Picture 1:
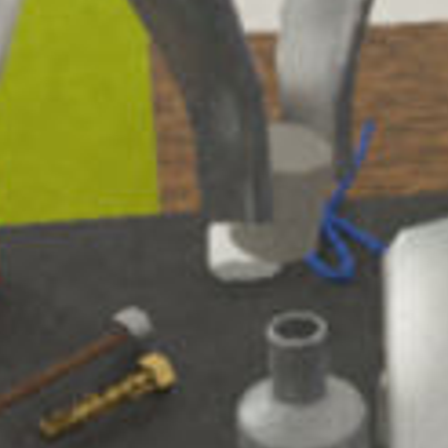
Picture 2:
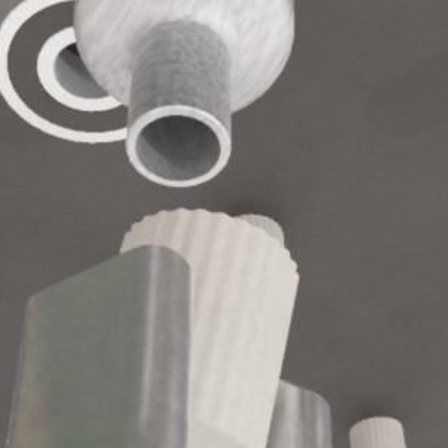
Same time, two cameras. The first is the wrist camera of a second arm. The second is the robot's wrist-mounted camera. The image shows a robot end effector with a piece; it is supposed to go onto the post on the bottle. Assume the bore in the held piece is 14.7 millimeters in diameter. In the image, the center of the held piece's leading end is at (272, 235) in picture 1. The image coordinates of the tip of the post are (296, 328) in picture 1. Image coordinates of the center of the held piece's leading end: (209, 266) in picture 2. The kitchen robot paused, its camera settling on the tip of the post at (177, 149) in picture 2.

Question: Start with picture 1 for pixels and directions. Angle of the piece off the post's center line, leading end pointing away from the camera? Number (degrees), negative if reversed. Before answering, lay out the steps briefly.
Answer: If it were straight, the piece would be seen about 62° from end-on
It's seen about 54° from end-on
Its tail end leans 62 - 54 = 8° towards the camera, so its leading end points away from the camera
Answer: 8
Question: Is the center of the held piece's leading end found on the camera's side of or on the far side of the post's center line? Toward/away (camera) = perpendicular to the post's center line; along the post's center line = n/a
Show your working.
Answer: Picture 1: leading end at (272, 235), post at (296, 328)
Picture 2: leading end at (209, 266), post at (177, 149)
Let g be the gap along the axis, d the offset away from picture 1's camera, and s the offset to the right in picture 1
s ≈ -4.1 mm
In picture 1 it looks 19.9 mm out along the axis: 0.85 g + 0.53 d = 19.9
In picture 2 it looks 4.0 mm across the axis (right is positive): 0.98 d - 0.19 s = 4.0
Solving: g = 21.4 mm, d = 3.3 mm
Answer: far side
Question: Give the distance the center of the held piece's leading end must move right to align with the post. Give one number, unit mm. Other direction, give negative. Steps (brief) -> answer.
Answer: Leading end at (272, 235), post at (296, 328)
Gap along the axis ≈ 21.5 mm
Pushed straight on, it lands at (278, 321)
Its miss has a component of 18.4 px left
Scale that way ≈ 4.52 px/mm
Offset = 18.4 / 4.52 = 4.1 mm
Answer: 4.1
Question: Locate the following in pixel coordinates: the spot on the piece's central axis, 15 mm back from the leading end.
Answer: (281, 177)
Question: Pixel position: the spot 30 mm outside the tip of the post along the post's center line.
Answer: (290, 205)
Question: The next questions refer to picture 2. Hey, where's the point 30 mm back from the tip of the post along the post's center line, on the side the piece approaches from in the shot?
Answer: (168, 346)
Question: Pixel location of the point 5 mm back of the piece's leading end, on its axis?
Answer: (200, 304)
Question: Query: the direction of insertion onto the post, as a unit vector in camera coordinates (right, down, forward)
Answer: [0.03, -0.84, 0.54]
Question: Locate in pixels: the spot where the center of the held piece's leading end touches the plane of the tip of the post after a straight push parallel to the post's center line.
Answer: (212, 129)
